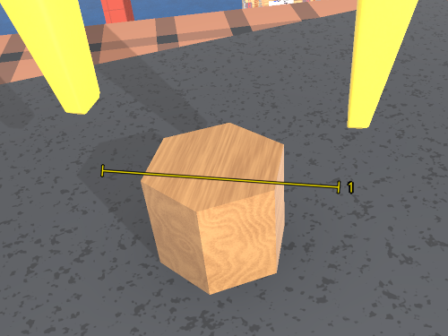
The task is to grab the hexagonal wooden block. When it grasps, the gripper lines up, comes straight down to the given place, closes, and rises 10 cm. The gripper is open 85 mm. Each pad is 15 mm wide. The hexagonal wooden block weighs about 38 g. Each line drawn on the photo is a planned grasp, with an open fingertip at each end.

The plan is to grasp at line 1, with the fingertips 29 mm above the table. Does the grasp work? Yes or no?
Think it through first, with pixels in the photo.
Open fingertips: (102, 170) and (338, 187)
Way in: clear.
The fingers overlap it by 9 mm from their tips.
Width at the pads: 42 mm
Once gripped, the pads press on it head-on.
Weight: about 38 g
Center of mass: (220, 205), 2 mm horizontally from the middle of where it's gripped
The pads can hold that.
Answer: Yes
